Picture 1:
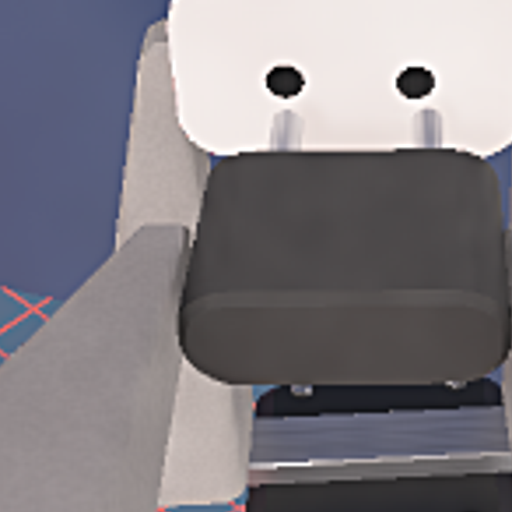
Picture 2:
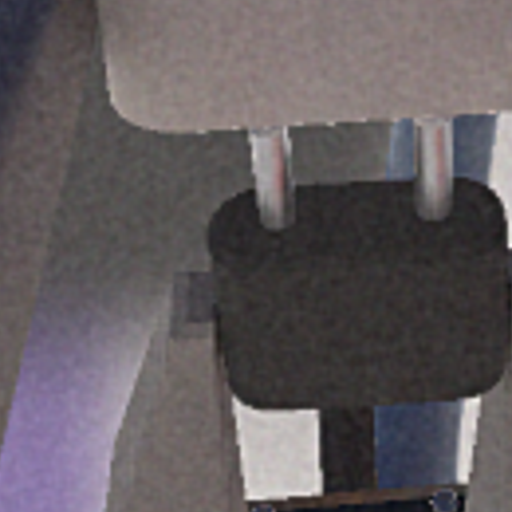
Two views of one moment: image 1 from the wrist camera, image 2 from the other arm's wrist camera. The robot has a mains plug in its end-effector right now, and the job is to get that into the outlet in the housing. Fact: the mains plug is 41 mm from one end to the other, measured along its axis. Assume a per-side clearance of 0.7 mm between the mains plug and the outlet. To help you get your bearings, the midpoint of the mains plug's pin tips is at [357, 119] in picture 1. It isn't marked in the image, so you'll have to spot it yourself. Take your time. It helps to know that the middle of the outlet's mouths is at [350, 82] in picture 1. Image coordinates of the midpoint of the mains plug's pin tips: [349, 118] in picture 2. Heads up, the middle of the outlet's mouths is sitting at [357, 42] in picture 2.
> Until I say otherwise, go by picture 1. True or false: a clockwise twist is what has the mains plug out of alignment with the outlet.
False
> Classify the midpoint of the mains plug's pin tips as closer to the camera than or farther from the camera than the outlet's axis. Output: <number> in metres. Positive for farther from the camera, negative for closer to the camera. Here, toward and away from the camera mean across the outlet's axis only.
-0.0016
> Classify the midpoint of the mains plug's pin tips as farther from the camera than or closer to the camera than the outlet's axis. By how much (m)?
Closer, 0.0016 m
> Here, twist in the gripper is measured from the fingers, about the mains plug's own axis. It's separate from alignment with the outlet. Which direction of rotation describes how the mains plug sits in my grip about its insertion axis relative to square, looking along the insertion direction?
Counterclockwise
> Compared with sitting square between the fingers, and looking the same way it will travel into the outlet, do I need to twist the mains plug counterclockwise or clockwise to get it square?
clockwise
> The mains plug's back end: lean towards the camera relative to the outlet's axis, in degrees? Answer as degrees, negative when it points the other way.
-2
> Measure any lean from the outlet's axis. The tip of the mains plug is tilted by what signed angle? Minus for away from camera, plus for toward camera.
+2°
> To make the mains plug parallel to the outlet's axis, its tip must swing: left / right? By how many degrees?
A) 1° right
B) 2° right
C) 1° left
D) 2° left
D
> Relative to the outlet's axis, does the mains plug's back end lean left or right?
Left
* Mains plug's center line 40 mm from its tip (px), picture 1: [344, 338]
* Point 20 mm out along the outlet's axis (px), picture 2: [359, 180]
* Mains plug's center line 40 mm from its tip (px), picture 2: [366, 359]
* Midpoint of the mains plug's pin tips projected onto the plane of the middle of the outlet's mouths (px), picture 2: [347, 34]
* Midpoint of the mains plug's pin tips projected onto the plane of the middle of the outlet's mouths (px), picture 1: [357, 72]
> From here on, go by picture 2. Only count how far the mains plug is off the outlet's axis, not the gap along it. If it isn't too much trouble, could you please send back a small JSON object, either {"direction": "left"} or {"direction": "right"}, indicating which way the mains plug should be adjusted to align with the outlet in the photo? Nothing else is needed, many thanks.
{"direction": "right"}
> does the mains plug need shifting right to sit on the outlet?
yes
